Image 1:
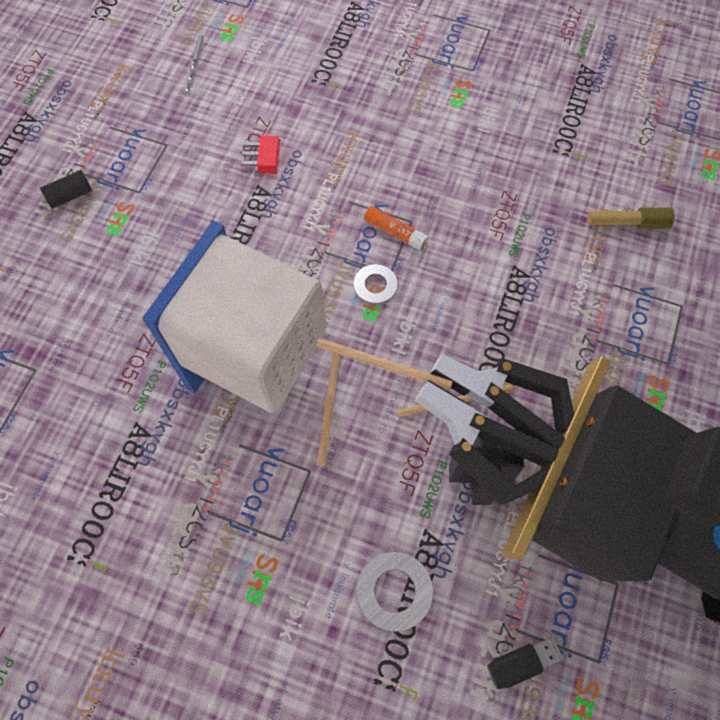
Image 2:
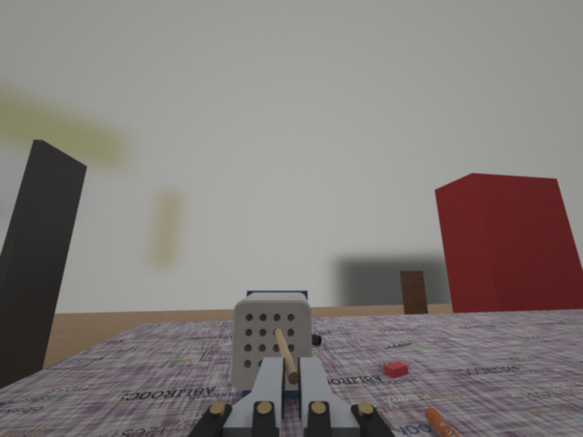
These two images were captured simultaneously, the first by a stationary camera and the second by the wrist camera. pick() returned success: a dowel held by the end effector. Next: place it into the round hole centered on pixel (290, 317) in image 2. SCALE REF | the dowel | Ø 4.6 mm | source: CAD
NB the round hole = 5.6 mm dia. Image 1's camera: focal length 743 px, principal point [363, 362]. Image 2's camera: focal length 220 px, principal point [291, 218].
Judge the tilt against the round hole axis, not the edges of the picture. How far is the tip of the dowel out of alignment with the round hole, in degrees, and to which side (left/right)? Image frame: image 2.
9 degrees, left
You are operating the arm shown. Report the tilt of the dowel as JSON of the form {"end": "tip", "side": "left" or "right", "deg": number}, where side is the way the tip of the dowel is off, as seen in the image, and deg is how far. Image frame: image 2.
{"end": "tip", "side": "left", "deg": 9}
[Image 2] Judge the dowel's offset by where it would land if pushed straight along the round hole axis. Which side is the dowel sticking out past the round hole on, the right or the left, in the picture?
left
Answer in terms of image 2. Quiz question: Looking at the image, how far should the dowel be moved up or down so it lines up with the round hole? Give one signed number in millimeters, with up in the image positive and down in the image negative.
+7.5 mm
